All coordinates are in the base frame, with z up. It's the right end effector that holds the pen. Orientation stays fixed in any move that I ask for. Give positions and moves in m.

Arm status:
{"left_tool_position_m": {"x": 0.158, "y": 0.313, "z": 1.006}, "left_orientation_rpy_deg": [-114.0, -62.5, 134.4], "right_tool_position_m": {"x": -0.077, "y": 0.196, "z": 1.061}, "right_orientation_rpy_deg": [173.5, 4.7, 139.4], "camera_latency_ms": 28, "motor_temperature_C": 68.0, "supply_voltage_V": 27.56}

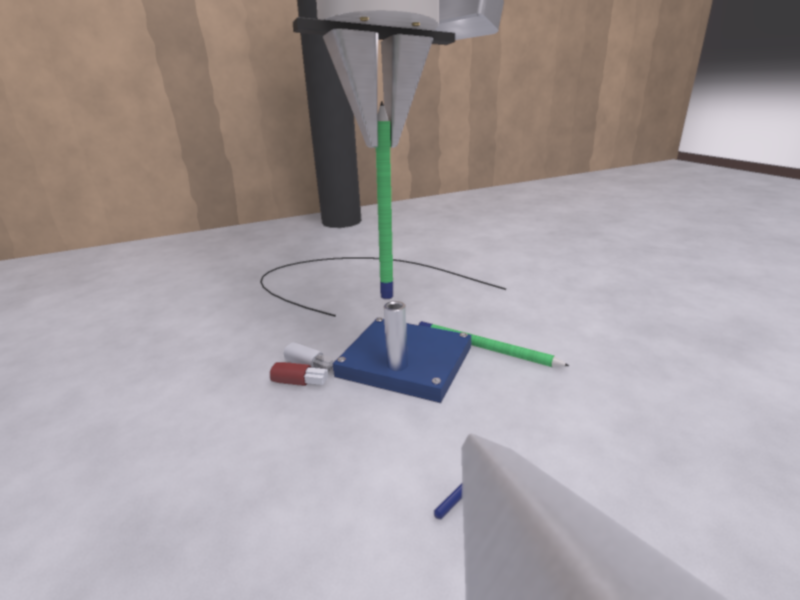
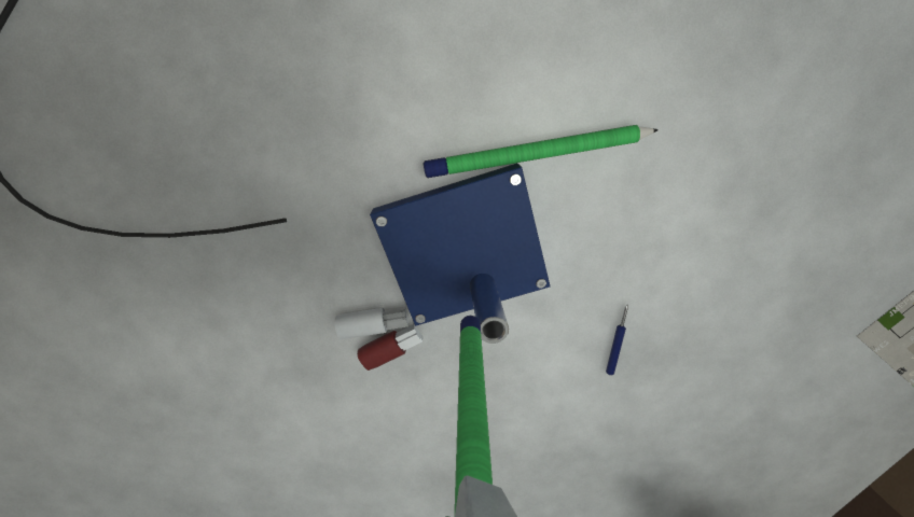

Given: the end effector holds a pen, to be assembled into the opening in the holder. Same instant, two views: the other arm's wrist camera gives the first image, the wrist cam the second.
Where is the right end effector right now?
{"x": -0.077, "y": 0.196, "z": 1.061}
